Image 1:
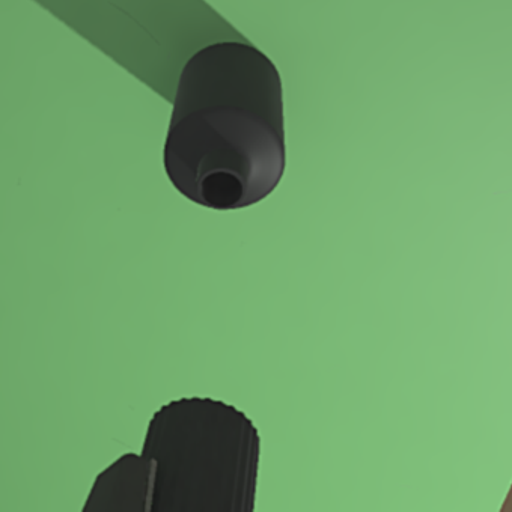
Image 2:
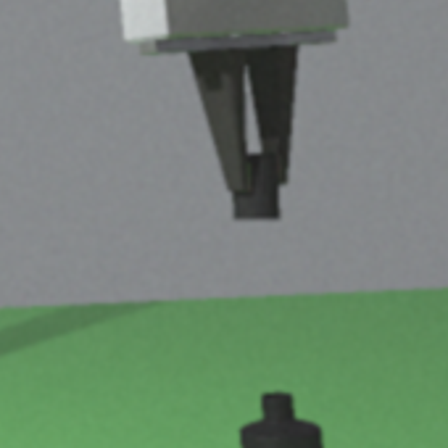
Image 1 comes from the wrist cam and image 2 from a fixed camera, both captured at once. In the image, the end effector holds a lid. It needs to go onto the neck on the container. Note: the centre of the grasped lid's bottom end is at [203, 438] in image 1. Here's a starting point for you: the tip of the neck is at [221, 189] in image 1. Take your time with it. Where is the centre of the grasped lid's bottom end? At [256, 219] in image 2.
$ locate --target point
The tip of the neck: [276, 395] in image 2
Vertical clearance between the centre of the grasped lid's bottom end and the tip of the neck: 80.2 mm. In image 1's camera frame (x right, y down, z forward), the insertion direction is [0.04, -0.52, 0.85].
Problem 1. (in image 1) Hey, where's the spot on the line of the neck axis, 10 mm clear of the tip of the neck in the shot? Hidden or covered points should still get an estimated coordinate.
[219, 210]
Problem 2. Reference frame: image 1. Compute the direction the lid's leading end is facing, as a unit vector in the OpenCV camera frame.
[0.11, -0.46, 0.88]
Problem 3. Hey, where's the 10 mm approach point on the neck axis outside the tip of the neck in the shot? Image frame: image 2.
[274, 373]
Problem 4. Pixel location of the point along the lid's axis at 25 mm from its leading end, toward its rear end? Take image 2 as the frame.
[254, 165]
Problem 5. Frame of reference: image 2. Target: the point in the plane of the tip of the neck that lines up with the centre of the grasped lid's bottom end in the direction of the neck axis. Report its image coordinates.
[275, 395]
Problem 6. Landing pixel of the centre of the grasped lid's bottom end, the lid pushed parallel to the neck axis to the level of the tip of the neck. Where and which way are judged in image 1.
[223, 191]
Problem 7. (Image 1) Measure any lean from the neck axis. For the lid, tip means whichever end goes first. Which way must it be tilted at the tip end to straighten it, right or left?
left
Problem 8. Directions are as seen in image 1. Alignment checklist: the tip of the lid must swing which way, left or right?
left
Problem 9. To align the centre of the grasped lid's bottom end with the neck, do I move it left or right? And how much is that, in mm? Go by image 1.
left, 0.6 mm
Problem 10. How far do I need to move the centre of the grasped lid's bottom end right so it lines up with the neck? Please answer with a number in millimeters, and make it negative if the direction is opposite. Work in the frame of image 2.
0.7
